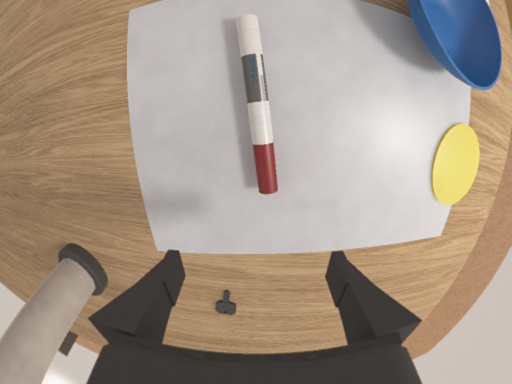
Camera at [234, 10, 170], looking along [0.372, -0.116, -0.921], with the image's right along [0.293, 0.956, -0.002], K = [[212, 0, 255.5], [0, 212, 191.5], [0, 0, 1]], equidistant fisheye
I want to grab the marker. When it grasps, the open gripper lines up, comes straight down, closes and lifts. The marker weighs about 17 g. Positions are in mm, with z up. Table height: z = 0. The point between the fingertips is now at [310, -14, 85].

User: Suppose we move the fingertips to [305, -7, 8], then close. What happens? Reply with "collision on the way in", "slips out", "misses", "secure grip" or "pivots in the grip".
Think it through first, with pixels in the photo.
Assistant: Open fingertips: [213, 196] and [308, 197]
Their height above the table: 8 mm
Way in: clear.
The fingers overlap it by 8 mm from their tips.
Width at the pads: 15 mm
Once gripped, the pads press on it about 5° from head-on.
Weight: about 17 g
Center of mass: [258, 104], 69 mm horizontally from the middle of where it's gripped
The pads can hold that.
Answer: secure grip
